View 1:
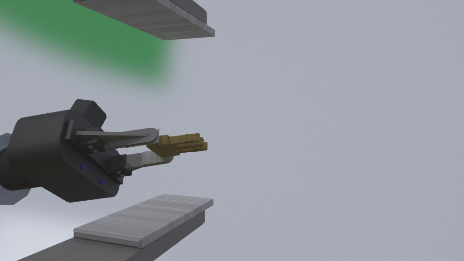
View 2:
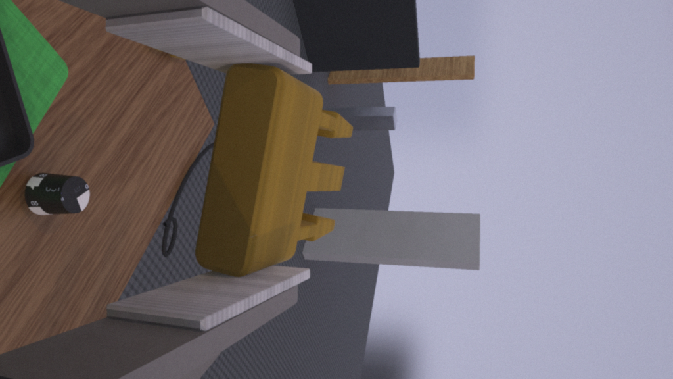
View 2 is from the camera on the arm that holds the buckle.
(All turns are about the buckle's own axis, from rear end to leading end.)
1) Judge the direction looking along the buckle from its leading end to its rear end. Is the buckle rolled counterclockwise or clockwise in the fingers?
Counterclockwise

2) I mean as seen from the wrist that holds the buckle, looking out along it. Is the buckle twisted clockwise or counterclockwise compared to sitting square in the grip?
Clockwise

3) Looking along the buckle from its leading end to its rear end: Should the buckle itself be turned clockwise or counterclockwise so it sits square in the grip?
Clockwise
